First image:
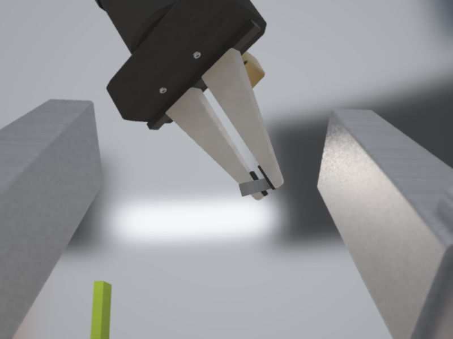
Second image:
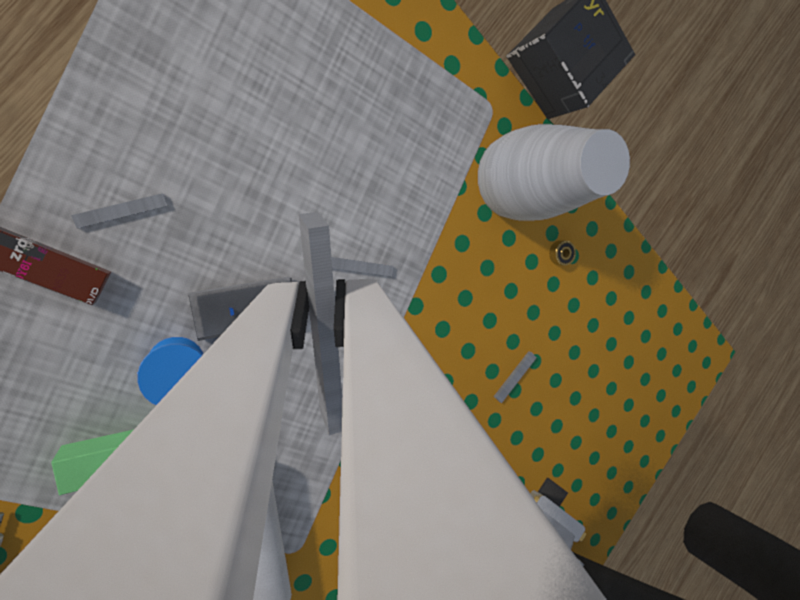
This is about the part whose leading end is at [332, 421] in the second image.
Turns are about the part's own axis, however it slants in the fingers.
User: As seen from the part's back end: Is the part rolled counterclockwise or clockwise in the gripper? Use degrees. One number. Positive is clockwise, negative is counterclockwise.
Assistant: -17.6

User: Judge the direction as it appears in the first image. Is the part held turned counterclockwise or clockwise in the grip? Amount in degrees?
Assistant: Clockwise, 17.6 degrees

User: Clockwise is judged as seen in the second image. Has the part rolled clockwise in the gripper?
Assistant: No
